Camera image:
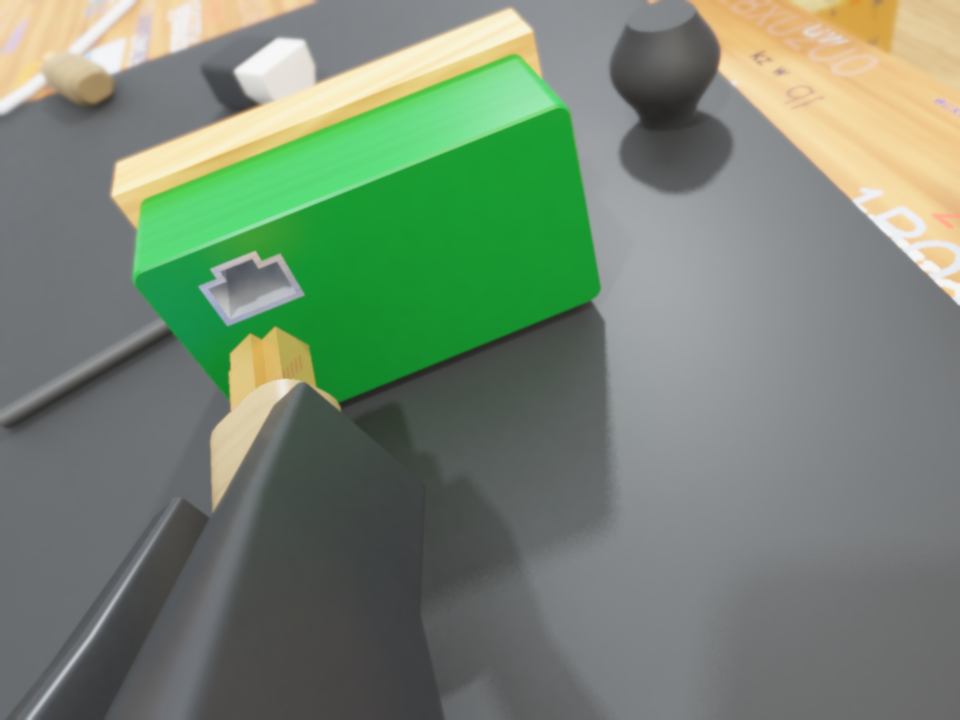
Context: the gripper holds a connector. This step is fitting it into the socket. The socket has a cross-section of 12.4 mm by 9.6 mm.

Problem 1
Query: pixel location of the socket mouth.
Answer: (253, 290)

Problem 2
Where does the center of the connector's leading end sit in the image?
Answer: (268, 357)

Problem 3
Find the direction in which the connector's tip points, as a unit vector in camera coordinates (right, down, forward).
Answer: [-0.29, -0.66, 0.69]

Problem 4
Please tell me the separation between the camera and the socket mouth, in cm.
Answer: 12.9 cm

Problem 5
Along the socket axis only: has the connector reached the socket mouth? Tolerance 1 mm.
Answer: no

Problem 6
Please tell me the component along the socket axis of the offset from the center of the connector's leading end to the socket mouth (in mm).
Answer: 13.3 mm

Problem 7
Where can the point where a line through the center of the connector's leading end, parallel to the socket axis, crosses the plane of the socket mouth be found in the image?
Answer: (263, 308)

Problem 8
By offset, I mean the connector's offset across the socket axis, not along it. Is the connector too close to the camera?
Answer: No.

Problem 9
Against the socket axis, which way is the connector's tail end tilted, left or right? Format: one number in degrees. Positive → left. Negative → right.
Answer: 0

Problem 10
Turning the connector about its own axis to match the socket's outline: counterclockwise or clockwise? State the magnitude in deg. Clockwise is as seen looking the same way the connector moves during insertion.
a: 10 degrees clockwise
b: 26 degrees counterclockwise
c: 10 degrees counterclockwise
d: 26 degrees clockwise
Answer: d

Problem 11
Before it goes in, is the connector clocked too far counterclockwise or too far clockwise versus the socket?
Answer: counterclockwise

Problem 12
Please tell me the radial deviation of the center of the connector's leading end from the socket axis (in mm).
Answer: 4.1 mm
